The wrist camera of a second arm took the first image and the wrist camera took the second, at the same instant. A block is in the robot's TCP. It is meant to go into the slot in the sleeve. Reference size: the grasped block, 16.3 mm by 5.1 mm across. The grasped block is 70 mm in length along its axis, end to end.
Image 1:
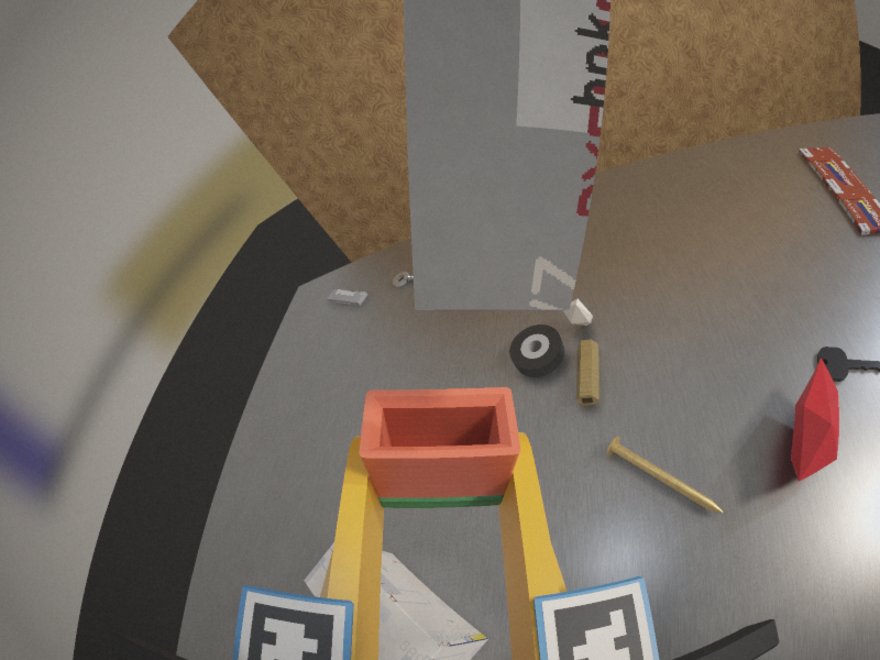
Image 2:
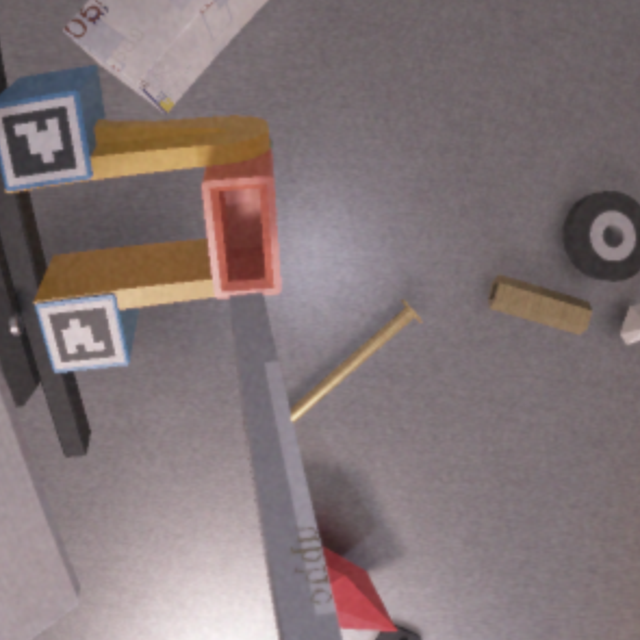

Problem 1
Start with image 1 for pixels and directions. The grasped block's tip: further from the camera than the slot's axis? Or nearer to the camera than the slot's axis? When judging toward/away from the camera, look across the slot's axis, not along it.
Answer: Further
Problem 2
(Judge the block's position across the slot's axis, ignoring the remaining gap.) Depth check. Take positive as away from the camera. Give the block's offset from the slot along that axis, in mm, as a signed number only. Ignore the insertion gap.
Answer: +1.3
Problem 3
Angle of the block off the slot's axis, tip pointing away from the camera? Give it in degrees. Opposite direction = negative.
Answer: -6
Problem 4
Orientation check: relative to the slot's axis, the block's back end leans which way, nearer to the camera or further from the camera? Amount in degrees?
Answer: Further, 6°
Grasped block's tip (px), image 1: (491, 301)
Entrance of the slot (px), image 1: (439, 421)
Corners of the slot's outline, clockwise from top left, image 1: (381, 403), (496, 400), (501, 439), (377, 442)
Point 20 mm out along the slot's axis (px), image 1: (437, 325)
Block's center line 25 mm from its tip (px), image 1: (505, 57)
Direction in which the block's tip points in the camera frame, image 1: [0.01, 0.79, 0.62]
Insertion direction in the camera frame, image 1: [0.01, 0.72, 0.69]
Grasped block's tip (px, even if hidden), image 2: (249, 336)
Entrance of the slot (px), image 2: (242, 239)
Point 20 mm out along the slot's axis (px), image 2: (241, 295)
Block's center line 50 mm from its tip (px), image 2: (297, 592)
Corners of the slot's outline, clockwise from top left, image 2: (218, 194), (259, 191), (266, 282), (227, 285)
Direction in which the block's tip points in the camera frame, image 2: [-0.17, -0.66, 0.73]
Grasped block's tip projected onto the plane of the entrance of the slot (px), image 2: (249, 268)
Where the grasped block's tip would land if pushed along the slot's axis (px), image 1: (477, 416)
